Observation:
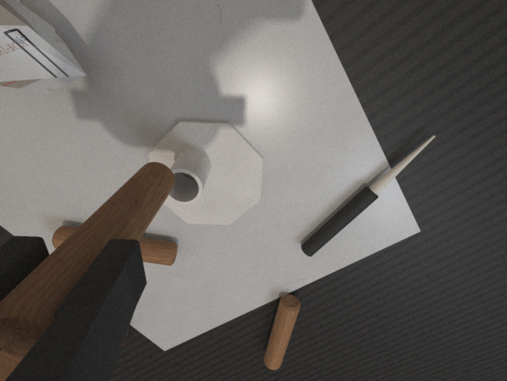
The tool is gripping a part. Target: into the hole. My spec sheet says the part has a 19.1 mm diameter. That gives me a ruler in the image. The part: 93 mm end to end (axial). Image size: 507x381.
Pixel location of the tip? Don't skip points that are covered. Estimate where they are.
[158, 177]

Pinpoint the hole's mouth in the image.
[182, 187]

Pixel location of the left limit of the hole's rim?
[165, 187]

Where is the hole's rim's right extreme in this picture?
[198, 187]

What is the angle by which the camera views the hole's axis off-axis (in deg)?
30

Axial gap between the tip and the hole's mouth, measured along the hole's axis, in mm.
13 mm

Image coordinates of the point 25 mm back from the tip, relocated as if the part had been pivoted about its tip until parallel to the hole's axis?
[141, 199]

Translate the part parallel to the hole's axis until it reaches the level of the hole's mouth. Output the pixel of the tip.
[165, 168]

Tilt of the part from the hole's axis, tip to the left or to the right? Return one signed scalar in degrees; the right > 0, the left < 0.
1

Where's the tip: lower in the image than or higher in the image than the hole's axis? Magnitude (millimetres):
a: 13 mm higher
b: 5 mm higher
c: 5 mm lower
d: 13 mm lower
a

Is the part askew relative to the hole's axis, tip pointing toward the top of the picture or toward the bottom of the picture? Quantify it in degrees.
0°
